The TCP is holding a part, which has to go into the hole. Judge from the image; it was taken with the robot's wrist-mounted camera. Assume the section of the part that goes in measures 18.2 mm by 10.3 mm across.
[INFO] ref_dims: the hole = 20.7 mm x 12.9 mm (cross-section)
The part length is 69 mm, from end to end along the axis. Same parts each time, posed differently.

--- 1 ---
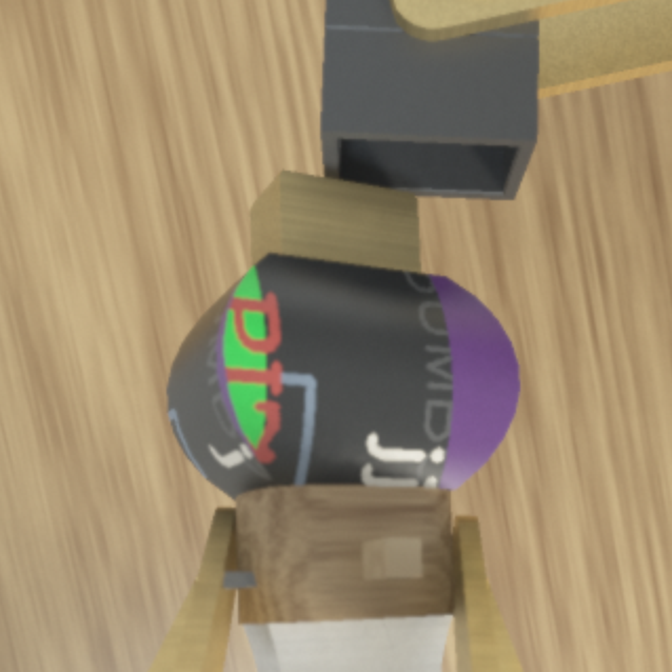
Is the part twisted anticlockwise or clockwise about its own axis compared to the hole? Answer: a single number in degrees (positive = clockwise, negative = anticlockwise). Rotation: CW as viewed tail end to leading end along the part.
26
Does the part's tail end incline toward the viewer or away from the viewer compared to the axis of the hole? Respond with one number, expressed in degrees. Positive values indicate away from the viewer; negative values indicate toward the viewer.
0
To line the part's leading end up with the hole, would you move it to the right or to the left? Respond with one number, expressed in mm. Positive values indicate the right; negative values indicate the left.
10.9
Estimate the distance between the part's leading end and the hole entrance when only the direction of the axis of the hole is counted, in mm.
2.3 mm

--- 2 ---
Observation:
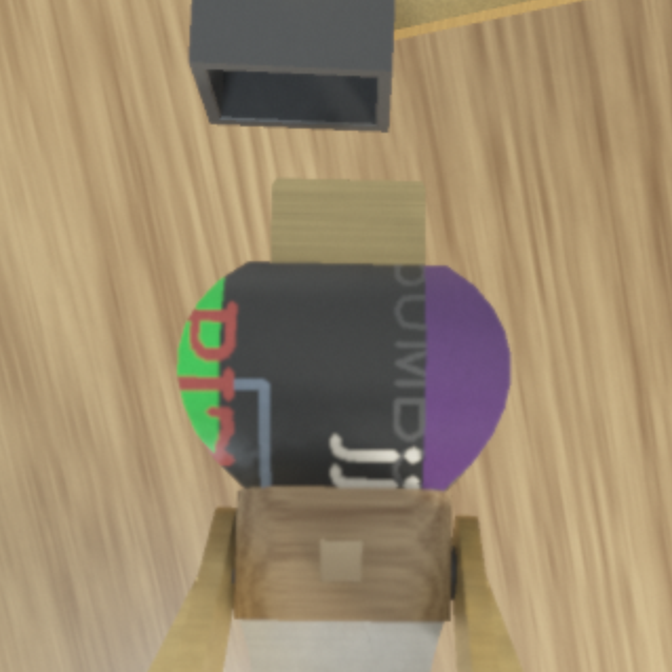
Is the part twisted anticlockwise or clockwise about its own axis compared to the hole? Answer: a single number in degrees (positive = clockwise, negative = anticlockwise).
0
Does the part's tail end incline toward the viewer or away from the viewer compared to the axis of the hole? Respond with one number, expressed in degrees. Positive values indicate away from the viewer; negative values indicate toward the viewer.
-2
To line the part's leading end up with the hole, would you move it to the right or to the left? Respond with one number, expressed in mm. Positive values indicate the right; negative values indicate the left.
-7.3
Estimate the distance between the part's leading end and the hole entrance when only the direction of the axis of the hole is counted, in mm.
13.6 mm

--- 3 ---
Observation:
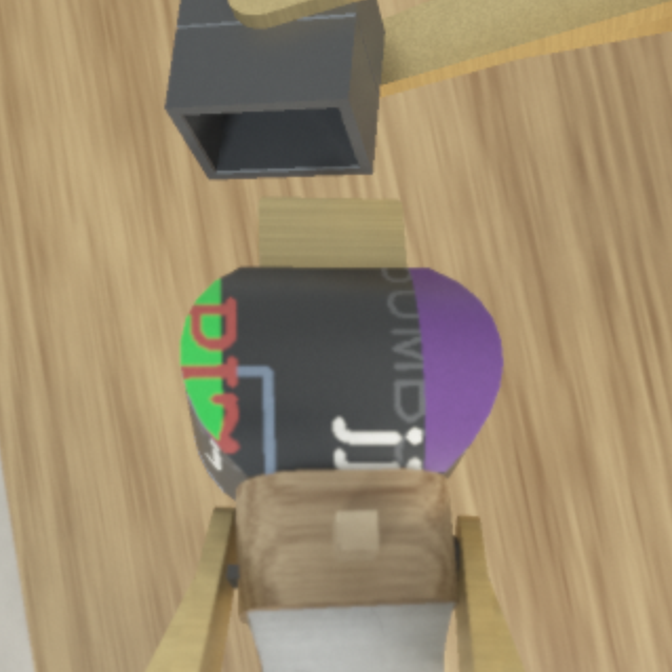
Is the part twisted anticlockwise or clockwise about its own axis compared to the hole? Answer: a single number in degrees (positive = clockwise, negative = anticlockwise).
17
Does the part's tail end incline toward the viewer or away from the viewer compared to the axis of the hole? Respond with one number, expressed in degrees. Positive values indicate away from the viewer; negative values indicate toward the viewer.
-3
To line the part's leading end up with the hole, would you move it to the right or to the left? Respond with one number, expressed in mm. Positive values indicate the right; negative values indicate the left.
-8.2
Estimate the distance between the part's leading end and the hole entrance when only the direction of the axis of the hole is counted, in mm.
11.3 mm

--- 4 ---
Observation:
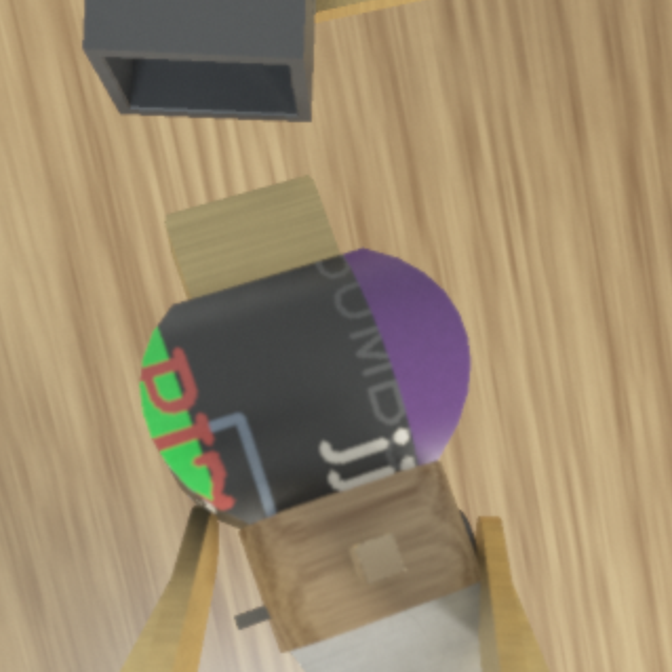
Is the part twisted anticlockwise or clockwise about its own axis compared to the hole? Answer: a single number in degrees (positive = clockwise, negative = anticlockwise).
8
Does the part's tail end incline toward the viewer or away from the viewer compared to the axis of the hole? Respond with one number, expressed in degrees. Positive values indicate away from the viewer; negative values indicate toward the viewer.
-5
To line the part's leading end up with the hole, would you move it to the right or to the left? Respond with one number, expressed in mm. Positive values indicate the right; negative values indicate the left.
-4.5
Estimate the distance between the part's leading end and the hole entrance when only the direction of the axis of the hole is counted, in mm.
13.5 mm
